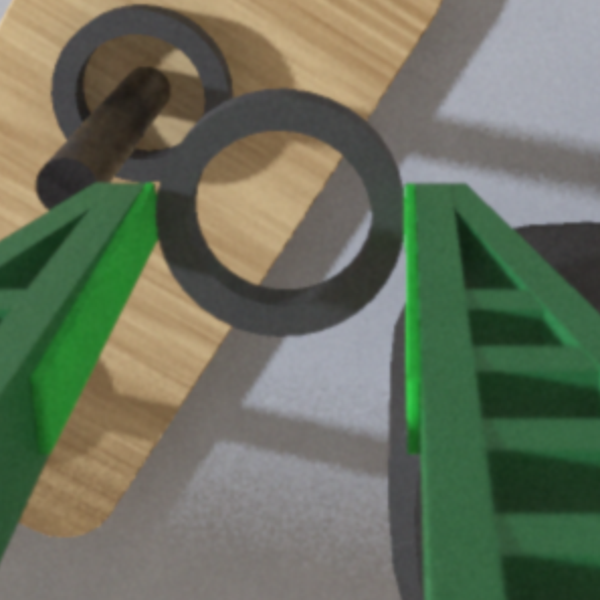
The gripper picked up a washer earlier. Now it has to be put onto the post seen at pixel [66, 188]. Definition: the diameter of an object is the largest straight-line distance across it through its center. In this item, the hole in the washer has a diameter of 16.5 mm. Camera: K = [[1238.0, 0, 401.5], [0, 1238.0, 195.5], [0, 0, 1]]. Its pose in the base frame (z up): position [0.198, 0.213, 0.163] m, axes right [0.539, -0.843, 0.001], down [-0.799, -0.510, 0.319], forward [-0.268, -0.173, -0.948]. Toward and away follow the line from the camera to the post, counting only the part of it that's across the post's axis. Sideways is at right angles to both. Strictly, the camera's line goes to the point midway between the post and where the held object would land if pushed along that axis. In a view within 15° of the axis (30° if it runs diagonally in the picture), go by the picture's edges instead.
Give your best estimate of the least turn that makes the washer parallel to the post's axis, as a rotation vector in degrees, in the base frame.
[1, -3, 0]
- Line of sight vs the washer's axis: 16.5°
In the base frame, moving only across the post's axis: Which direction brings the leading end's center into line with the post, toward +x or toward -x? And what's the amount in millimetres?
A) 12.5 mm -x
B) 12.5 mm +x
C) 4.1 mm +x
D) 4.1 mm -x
A
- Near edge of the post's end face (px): [80, 161]
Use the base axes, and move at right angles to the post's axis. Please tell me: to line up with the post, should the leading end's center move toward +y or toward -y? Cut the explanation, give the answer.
+y
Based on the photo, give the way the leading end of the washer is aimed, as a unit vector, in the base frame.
[-0.05, -0.02, -1.00]
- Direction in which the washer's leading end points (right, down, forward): [-0.01, -0.26, 0.96]
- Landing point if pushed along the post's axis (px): [291, 183]
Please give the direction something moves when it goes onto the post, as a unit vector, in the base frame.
[0.00, 0.00, -1.00]
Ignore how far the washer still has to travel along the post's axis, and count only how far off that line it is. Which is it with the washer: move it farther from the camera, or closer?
Move it farther from the camera, 11.6 mm.
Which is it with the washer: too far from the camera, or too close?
Too close to the camera, 11.6 mm.
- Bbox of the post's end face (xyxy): [35, 158, 98, 217]
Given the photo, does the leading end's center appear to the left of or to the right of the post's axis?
Right
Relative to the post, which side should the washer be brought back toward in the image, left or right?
Left
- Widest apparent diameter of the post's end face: 65 px
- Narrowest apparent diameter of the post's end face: 58 px
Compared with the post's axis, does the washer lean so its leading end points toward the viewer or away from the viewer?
Away
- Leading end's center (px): [284, 206]
